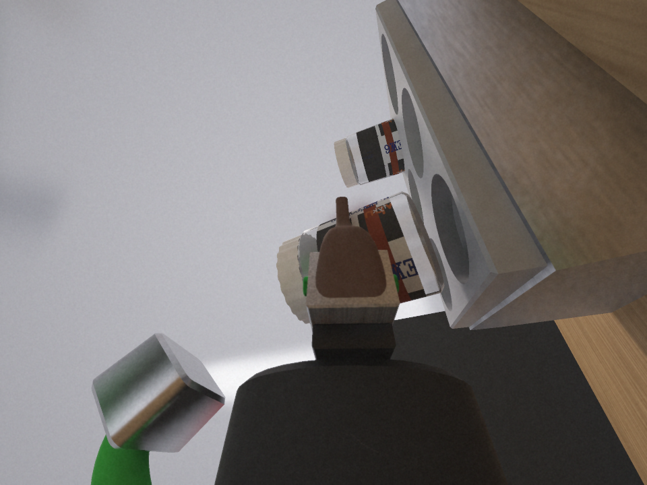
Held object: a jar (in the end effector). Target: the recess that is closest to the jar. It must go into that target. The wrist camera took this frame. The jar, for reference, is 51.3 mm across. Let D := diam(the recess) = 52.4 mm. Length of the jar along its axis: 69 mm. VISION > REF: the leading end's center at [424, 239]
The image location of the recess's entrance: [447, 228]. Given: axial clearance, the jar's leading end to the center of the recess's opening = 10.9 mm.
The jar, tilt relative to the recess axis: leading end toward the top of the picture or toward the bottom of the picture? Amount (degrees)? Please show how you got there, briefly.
Leading end at [424, 239]
50 mm back along its center line: [330, 270]
If it were straight, that would be at [327, 260]
The difference has a component of 10.6 px toward the bottom of the picture
At about 1.84 px/mm, that's 10.6 / 1.84 = 5.8 mm
Its back end leans asin(5.8 / 50) = 7° that way, so its leading end points toward the top of the picture
Answer: 7° up
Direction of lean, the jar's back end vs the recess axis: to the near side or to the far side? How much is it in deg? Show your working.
If it were straight, the jar would be seen about 84° from end-on
It's seen about 85° from end-on
Its back end leans 85 - 84 = 1° to the far side, so its leading end points to the near side
Answer: 1° to the far side
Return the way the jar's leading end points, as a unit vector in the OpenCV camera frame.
[0.89, -0.34, -0.30]
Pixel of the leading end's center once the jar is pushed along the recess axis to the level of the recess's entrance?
[448, 234]
